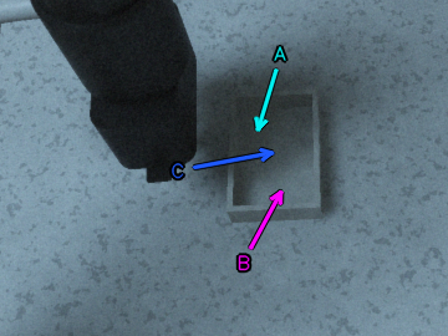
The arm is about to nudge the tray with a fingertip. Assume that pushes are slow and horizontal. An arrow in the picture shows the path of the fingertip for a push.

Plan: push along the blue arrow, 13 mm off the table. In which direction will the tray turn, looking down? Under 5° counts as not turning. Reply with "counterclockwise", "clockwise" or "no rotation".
no rotation
